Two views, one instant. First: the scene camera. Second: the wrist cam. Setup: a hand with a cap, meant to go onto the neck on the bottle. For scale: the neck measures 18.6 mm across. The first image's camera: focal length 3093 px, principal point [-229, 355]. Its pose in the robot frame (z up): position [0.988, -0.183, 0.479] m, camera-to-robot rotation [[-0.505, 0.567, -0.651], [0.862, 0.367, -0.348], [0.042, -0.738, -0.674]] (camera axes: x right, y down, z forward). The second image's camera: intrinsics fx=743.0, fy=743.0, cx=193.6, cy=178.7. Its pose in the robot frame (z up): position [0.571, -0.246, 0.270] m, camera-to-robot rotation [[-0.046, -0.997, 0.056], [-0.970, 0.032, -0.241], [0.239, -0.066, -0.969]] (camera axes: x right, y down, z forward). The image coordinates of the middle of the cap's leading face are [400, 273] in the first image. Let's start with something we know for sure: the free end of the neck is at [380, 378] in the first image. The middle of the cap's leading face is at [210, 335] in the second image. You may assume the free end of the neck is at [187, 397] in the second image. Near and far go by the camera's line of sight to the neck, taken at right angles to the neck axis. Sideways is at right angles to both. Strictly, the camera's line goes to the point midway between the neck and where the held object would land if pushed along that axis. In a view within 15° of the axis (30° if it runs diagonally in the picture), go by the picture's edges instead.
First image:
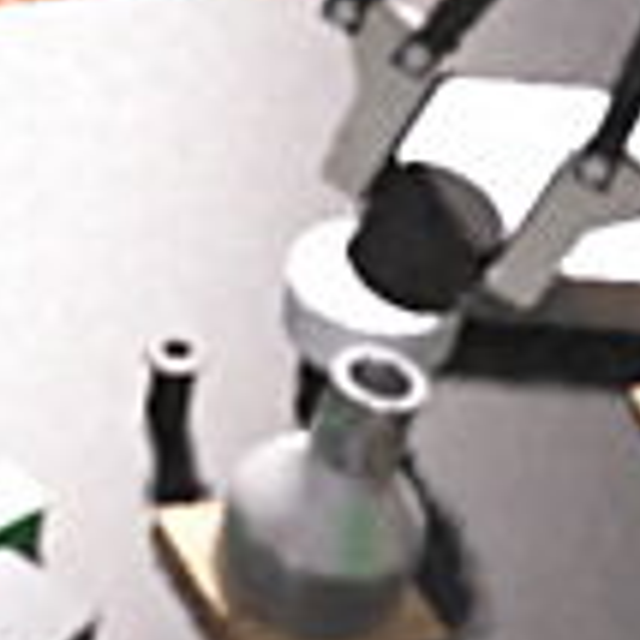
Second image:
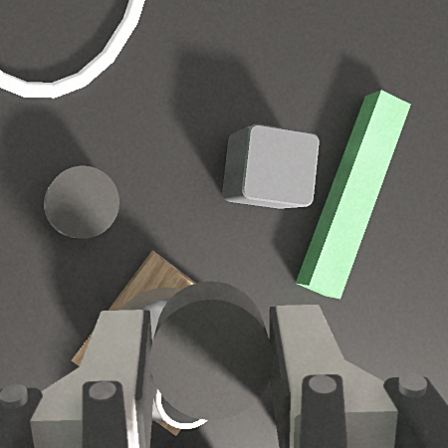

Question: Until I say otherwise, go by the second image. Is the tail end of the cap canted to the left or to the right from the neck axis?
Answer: left

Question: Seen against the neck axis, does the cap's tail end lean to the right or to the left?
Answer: left

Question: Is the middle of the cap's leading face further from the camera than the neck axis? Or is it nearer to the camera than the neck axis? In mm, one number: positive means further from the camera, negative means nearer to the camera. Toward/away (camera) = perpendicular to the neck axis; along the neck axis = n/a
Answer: -27
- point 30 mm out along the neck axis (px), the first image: [426, 263]
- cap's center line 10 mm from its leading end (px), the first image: [425, 235]
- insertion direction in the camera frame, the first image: [-0.18, 0.76, 0.63]
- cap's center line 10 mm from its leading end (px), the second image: [210, 347]
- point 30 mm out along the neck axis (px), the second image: [204, 438]
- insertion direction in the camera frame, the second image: [-0.15, -0.05, 0.99]
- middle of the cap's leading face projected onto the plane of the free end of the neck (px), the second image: [182, 294]
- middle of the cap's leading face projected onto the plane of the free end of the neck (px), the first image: [329, 455]
